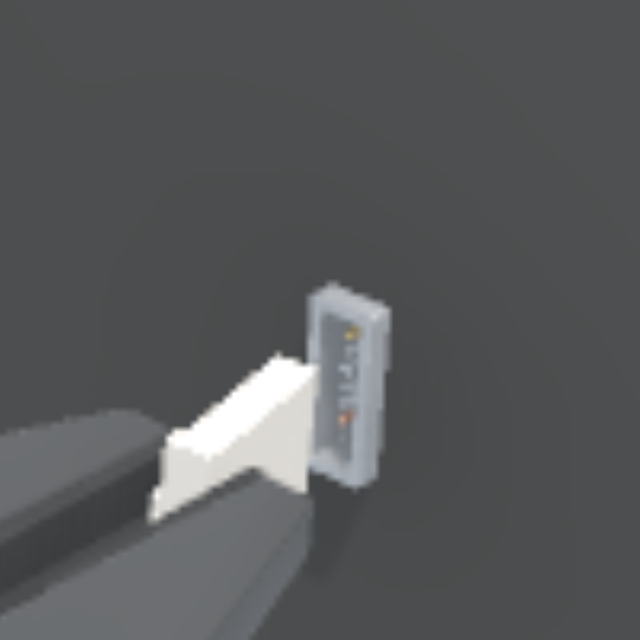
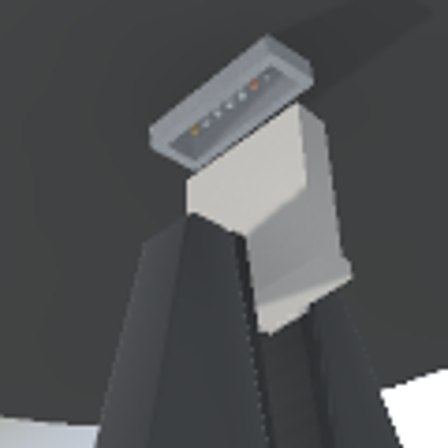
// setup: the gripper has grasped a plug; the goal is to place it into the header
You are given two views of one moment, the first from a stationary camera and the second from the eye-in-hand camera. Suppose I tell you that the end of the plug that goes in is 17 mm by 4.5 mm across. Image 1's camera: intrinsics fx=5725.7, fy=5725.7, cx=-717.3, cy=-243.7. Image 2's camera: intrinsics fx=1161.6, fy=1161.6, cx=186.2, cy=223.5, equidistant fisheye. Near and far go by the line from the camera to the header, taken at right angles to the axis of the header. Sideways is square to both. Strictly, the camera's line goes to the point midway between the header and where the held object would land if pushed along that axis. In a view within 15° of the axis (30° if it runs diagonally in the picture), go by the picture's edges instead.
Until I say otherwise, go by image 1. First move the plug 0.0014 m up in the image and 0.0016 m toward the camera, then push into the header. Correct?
Not yet. Swing the plug's tail end 6° up in the image and 5° away from the camera, pivoting on its leading end. Then make that move, and push it straight in.
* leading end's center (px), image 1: (292, 433)
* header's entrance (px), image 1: (335, 391)
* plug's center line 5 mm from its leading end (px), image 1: (268, 454)
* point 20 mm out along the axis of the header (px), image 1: (215, 462)
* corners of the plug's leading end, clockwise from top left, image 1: (279, 354), (319, 369), (304, 512), (265, 497)
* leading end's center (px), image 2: (253, 150)
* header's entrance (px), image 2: (231, 115)
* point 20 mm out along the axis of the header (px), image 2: (255, 254)
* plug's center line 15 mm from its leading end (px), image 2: (260, 251)
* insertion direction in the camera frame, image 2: [-0.11, -0.80, 0.59]
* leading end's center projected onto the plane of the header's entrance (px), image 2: (245, 105)
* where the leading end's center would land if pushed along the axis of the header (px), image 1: (333, 409)
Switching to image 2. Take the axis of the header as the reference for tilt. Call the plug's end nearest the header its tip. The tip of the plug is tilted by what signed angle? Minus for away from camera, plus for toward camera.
-7°
